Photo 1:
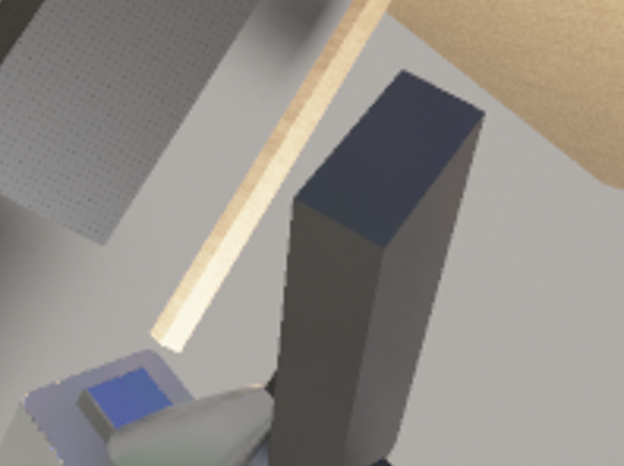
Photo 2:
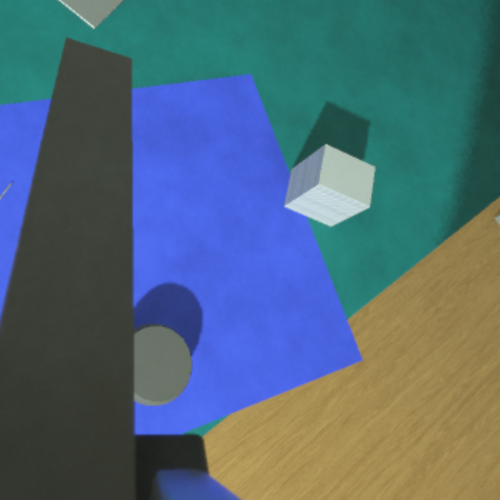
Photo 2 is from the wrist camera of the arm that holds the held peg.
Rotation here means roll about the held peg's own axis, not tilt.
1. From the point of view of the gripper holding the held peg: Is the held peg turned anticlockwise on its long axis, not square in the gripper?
No

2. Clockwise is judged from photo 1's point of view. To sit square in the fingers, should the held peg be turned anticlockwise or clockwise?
Clockwise

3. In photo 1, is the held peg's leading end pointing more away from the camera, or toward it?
Toward

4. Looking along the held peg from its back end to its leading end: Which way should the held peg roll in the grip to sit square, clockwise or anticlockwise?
Anticlockwise

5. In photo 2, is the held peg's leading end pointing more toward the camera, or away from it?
Away
